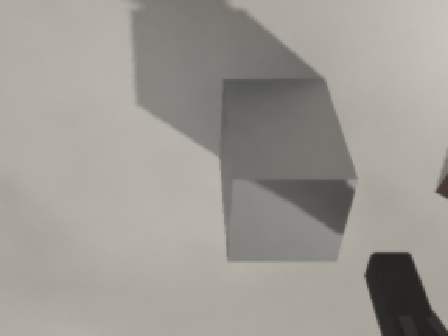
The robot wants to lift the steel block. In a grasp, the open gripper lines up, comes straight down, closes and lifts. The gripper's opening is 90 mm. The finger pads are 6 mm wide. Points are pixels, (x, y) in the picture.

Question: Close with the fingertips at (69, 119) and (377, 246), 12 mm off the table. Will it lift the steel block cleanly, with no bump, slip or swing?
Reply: No
